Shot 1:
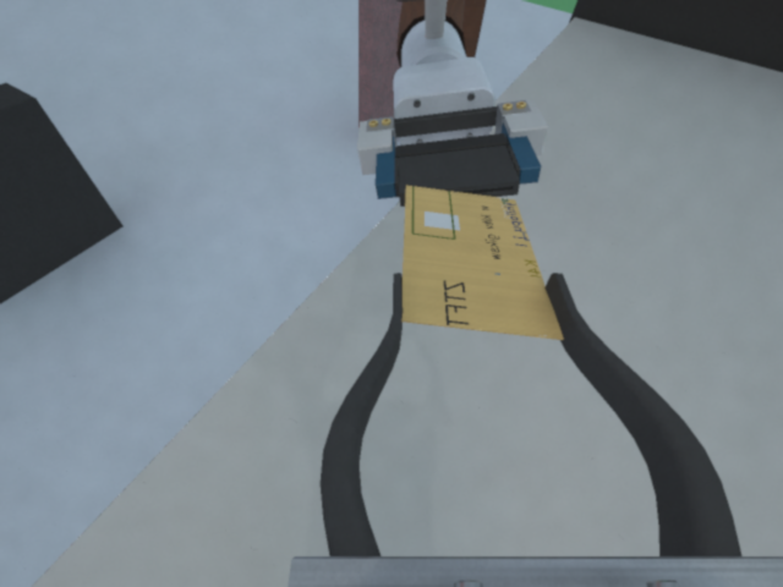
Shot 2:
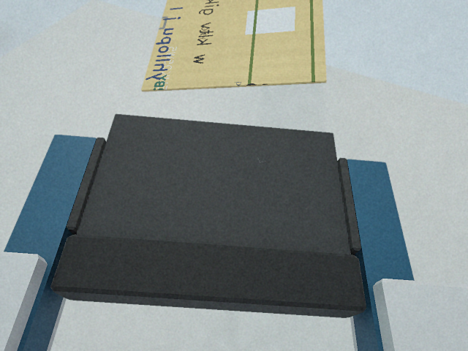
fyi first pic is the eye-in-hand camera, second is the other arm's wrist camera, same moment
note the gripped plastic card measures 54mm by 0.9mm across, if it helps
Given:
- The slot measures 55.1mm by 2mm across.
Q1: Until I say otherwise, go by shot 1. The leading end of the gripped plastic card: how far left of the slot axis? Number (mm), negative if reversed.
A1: -1.3
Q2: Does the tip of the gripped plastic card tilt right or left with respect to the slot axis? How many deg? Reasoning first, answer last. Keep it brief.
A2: Tip at (461, 193)
50 mm back along its center line: (471, 259)
If it were straight, that would be at (475, 267)
The difference has a component of 2.9 px left
At about 2.59 px/mm, that's 2.9 / 2.59 = 1.1 mm
Its back end leans asin(1.1 / 50) = 1° that way, so its tip points right
=> Right, 1 degree
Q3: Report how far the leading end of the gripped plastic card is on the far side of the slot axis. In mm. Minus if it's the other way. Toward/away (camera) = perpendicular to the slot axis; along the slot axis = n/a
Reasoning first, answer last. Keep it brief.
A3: Shot 1: tip at (461, 193), slot at (458, 194)
Shot 2: tip at (228, 87), slot at (224, 132)
Let g be the gap along the axis, d the offset away from shot 1's camera, and s the offset to the right in shot 1
s ≈ 1.3 mm
In shot 1 it looks -0.2 mm out along the axis: 0.59 g + 0.81 d = -0.2
In shot 2 it looks 13.1 mm out along the axis: 0.78 g - 0.62 d + 0.11 s = 13.1
Solving: g = 10.4 mm, d = -7.8 mm
=> -7.8
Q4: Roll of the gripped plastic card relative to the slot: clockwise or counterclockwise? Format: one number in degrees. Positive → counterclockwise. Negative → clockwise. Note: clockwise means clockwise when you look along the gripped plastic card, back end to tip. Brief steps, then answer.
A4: Across its tip, its midline runs from (408, 186) to (512, 200)
Matched to the slot, that would run from (408, 197) to (515, 188)
So it's rolled about 14° clockwise
=> -14
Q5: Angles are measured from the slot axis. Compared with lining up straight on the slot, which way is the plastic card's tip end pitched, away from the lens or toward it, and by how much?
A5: Away from the lens, 5°
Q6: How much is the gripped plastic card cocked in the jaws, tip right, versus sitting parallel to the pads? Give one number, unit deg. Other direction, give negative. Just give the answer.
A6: 3
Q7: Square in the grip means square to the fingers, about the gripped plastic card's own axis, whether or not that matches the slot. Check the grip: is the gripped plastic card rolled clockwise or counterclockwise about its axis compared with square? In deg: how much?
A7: Clockwise, 7 degrees
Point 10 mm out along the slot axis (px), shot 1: (460, 206)
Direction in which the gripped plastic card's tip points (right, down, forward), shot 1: [0.05, -0.71, 0.70]
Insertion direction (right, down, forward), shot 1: [0.00, -0.76, 0.65]
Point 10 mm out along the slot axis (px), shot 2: (227, 107)
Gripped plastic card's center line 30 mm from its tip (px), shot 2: (237, 17)
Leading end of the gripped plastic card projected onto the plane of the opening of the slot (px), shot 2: (226, 114)
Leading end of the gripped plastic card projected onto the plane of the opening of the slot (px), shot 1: (458, 181)
